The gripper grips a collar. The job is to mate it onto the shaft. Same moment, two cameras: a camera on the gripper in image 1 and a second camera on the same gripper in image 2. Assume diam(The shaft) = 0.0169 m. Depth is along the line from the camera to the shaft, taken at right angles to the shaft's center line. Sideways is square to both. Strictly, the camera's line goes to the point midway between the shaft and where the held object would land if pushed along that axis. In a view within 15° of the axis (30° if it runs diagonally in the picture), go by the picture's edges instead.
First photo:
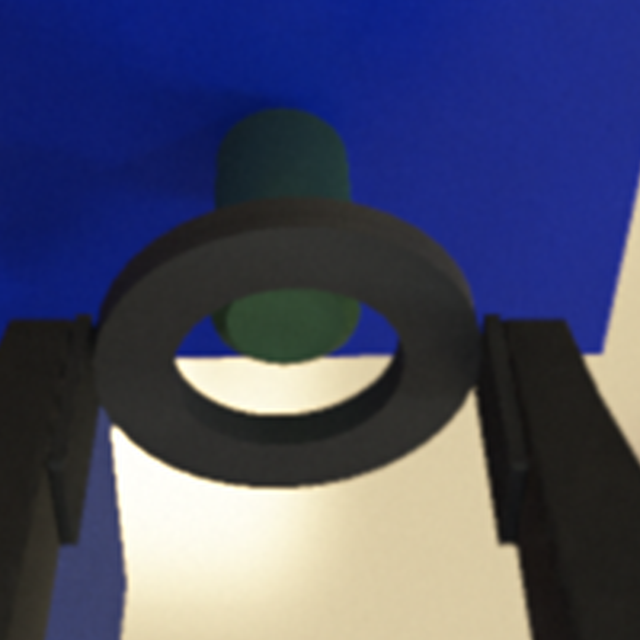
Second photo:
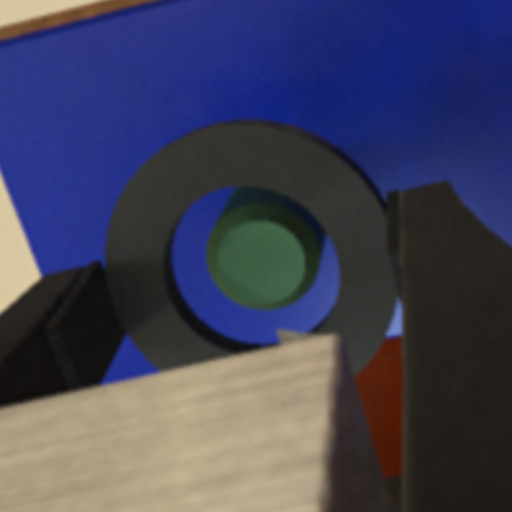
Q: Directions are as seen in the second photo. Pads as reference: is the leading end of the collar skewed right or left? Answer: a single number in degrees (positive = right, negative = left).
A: 4
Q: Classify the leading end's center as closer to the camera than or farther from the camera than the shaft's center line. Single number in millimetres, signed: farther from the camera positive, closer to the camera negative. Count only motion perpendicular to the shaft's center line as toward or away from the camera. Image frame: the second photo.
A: -1
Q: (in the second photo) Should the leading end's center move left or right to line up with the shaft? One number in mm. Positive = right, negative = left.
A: 0
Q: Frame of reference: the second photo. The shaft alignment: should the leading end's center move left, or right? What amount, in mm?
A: 0 mm
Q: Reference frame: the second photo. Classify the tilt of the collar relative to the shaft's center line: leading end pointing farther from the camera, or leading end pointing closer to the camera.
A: Farther
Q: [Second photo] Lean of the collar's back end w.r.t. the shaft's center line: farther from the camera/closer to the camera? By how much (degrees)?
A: Closer, 2 degrees
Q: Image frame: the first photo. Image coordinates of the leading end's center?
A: (286,340)
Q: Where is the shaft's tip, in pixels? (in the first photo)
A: (285,322)
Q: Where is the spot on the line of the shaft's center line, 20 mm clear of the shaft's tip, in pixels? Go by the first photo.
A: (288,456)
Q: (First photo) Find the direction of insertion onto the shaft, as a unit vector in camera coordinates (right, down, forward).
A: [-0.02, -0.66, 0.75]
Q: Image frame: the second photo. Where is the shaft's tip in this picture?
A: (261,262)
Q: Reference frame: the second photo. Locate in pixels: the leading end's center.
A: (257,263)
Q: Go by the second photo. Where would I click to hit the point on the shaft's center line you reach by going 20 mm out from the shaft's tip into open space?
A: (240,318)
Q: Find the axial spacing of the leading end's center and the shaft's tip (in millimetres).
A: 2 mm
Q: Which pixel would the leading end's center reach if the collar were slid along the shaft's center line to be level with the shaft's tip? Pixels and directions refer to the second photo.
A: (259,258)
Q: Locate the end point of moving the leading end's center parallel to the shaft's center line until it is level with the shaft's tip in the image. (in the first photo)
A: (285,327)
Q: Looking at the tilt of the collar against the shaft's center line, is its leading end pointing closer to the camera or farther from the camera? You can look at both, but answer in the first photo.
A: Closer
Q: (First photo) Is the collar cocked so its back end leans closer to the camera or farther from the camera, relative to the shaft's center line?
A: Farther
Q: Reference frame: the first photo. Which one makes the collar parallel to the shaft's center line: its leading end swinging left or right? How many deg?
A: Right, 3 degrees
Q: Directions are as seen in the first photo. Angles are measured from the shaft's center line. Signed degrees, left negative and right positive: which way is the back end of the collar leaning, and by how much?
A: +3°
